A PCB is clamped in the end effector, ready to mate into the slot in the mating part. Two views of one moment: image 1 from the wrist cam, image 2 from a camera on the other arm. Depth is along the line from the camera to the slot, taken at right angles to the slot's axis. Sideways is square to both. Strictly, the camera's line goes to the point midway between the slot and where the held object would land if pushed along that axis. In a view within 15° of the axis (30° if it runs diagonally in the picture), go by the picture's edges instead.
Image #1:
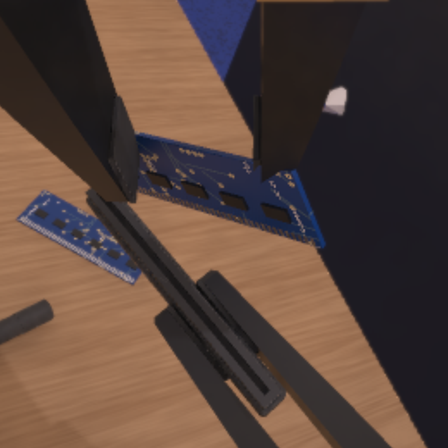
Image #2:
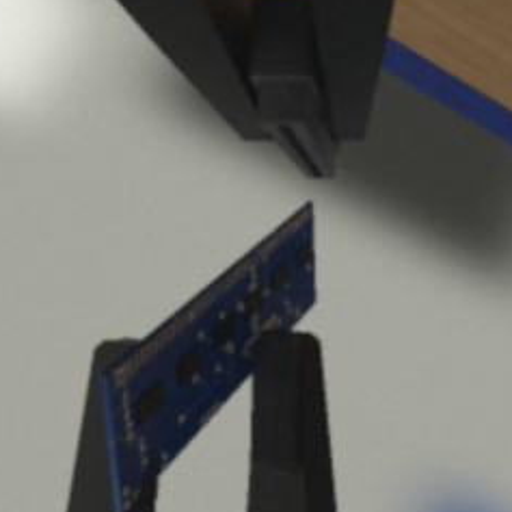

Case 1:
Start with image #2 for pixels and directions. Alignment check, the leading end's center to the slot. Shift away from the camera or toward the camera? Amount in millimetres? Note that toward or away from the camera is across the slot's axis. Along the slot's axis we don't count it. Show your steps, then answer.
Image #2: leading end at (228, 269), slot at (305, 157)
Image #1: leading end at (198, 208), slot at (177, 285)
Let g be the gap along the axis, d the offset away from image #2's camera, and s the offset to the right in image #2
s ≈ -16.9 mm
In image #2 it looks 26.1 mm out along the axis: 0.99 g + 0.13 d + 0.01 s = 26.1
In image #1 it looks 17.8 mm out along the axis: 0.25 g + 0.97 d - 0.08 s = 17.8
Solving: g = 25.2 mm, d = 10.5 mm
Final answer: Toward, 10.5 mm
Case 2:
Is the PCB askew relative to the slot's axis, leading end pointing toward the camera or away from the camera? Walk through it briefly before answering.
If it were straight, the PCB would be seen about 90° from end-on
It's seen about 116° from end-on
Its rear end leans 116 - 90 = 26° away from the camera, so its leading end points toward the camera
Final answer: Toward
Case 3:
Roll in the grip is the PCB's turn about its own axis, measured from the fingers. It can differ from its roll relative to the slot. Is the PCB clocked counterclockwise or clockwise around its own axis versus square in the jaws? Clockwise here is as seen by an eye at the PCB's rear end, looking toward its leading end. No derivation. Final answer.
Clockwise
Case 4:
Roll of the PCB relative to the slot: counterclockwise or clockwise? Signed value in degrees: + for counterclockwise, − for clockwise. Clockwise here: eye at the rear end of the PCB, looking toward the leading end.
+21
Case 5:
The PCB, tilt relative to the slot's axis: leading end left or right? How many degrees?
Left, 4°
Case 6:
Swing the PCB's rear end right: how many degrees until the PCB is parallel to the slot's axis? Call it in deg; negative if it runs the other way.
-4
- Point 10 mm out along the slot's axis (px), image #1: (173, 278)
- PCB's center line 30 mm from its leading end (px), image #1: (158, 142)
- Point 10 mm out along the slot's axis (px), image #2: (304, 201)
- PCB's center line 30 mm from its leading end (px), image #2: (235, 382)
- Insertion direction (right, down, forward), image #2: [0.00, -0.98, 0.18]
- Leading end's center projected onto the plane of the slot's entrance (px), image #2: (232, 162)
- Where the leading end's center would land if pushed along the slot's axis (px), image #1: (204, 232)
